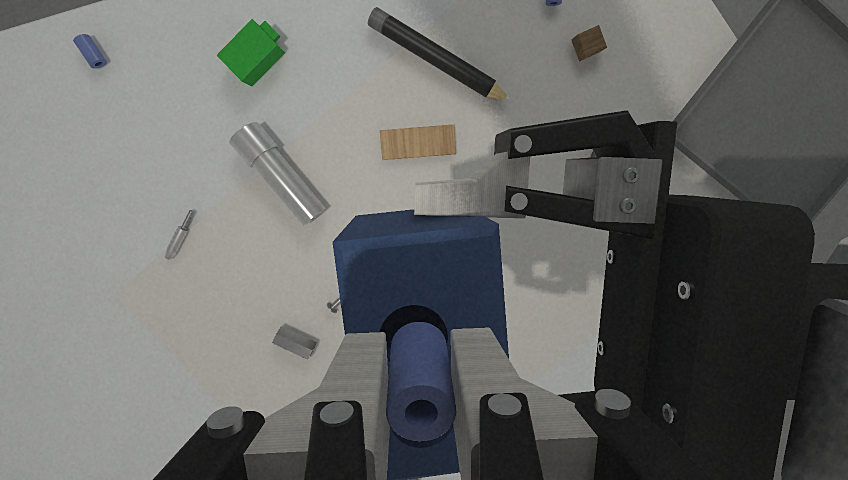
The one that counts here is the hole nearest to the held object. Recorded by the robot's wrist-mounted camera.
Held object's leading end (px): x=418, y=346
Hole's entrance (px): x=413, y=338
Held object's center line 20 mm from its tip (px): x=420, y=402
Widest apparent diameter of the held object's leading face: 55 px
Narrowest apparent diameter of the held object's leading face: 49 px
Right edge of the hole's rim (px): x=447, y=334
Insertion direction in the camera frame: [-0.07, -0.15, 0.99]
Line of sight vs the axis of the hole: 22 deg
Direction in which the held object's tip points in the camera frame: [-0.04, -0.29, 0.96]
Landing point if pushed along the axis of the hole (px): x=418, y=344
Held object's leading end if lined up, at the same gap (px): x=413, y=340
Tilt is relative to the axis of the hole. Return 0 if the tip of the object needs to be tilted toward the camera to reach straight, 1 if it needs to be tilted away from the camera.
1
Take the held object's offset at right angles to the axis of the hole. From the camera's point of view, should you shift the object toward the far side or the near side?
The near side
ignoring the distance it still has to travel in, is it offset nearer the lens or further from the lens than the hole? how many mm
further from the lens, 1.8 mm
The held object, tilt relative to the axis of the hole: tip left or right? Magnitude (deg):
Right, 3 deg
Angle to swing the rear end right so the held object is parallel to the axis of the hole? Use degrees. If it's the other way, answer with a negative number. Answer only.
3
